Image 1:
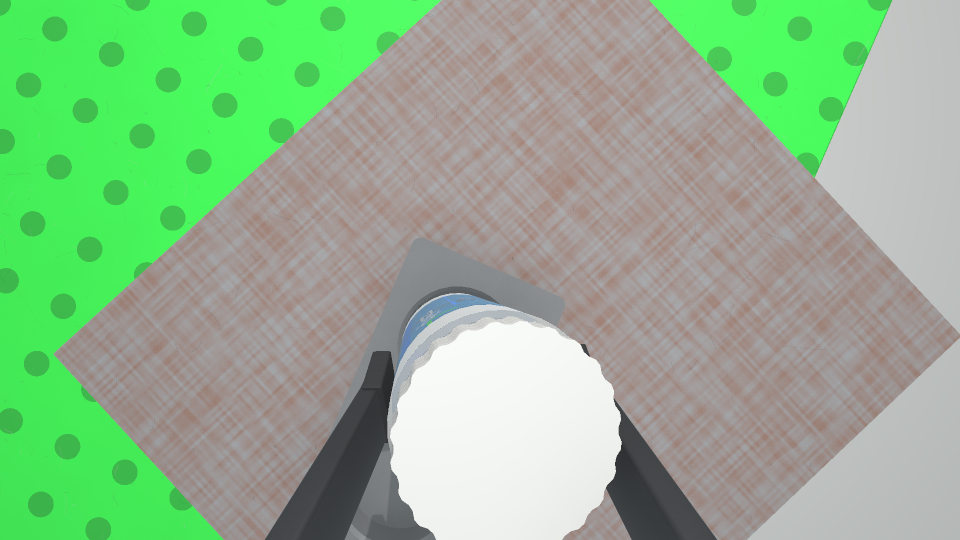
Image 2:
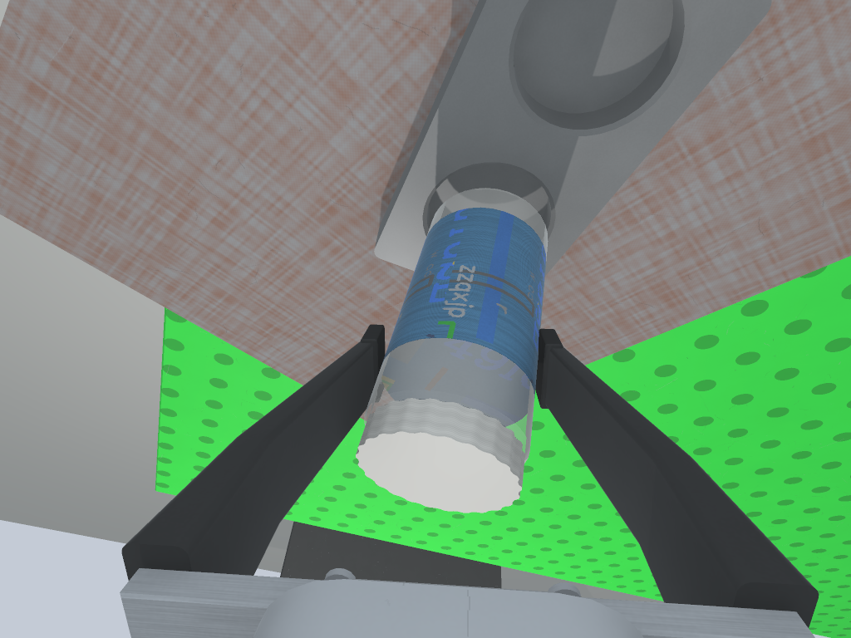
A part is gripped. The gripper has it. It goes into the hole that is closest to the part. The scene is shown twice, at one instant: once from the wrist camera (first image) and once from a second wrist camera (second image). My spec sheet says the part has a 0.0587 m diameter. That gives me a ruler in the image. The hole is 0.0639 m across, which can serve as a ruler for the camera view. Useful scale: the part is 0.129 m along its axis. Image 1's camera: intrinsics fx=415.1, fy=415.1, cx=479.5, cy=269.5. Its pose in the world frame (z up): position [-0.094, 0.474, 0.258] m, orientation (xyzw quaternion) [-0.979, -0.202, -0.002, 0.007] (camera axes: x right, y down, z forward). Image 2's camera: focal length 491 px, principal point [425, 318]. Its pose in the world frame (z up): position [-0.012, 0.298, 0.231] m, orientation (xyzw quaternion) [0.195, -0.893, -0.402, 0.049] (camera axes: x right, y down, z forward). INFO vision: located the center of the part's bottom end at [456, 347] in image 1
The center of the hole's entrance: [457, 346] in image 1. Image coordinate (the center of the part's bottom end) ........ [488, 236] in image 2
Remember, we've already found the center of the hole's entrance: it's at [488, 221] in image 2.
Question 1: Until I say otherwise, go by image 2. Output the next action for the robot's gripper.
Tilt the part's back end 8° right, pivoting on its leading end. Then push it straight in.
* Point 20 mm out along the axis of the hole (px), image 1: [455, 352]
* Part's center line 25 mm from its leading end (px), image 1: [461, 355]
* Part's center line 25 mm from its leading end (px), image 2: [481, 269]
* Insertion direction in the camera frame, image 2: [0.07, -0.74, 0.67]
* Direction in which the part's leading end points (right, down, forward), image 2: [0.22, -0.72, 0.65]
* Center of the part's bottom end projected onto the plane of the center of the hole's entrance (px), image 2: [487, 223]
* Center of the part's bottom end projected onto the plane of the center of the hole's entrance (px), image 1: [457, 343]
